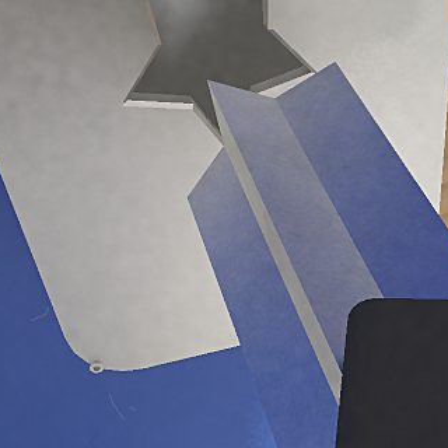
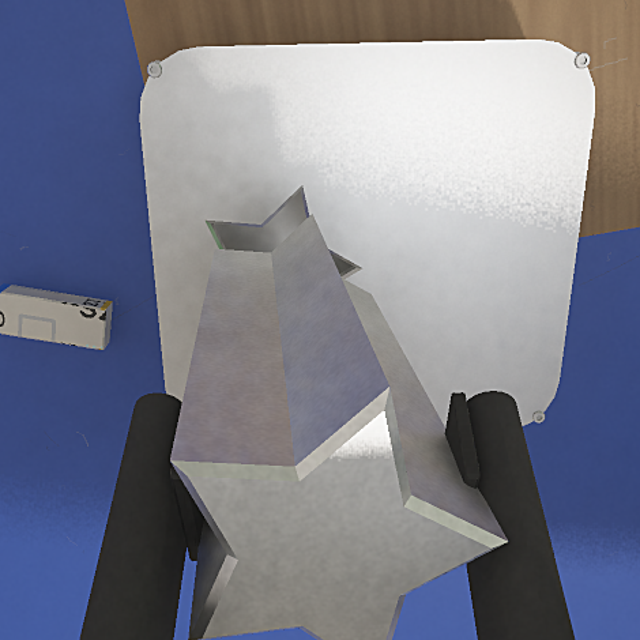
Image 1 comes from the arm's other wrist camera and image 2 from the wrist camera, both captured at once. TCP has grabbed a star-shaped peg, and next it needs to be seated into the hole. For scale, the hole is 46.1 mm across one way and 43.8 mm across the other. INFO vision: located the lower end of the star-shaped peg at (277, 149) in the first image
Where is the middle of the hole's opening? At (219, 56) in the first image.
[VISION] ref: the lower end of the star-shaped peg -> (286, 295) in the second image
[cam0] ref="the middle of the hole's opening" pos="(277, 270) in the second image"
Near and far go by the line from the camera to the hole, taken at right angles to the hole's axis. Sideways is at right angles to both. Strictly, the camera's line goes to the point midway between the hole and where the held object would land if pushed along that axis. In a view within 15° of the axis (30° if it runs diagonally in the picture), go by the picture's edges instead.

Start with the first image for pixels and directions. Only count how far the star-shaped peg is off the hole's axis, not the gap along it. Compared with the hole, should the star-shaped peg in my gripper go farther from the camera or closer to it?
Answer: It should go closer to the camera.
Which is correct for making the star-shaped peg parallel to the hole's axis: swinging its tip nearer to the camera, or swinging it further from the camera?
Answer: Further
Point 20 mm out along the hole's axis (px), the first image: (240, 93)
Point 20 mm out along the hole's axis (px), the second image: (276, 285)
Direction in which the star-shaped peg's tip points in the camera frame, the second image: [-0.05, -0.41, 0.91]
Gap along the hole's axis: 41 mm
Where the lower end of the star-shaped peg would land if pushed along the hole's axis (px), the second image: (287, 261)
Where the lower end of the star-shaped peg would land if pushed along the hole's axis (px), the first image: (231, 68)
